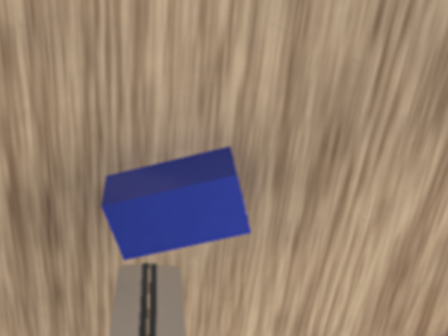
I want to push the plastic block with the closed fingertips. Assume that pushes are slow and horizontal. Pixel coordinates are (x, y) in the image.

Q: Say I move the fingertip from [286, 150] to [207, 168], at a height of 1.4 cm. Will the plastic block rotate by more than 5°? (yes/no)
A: yes
